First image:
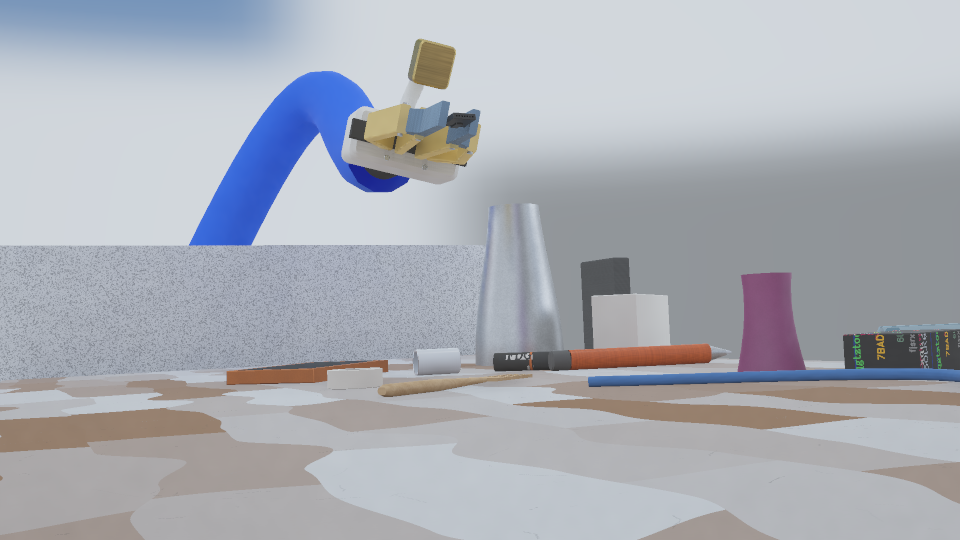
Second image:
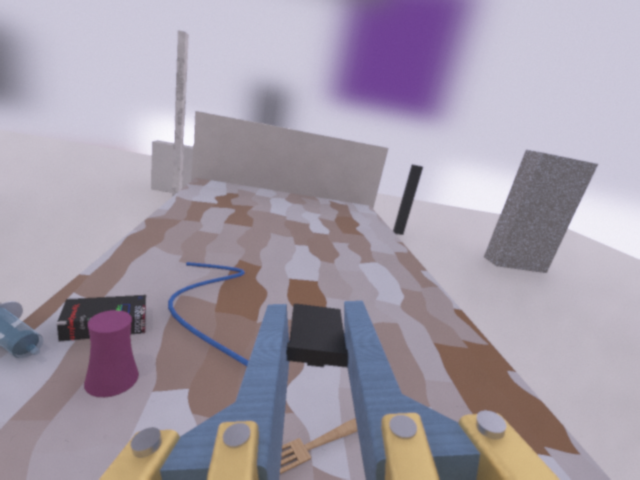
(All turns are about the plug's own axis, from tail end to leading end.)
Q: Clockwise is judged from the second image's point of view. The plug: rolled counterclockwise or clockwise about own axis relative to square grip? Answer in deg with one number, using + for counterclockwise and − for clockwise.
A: -11
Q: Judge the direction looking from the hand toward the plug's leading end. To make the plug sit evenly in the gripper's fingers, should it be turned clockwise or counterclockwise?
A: counterclockwise
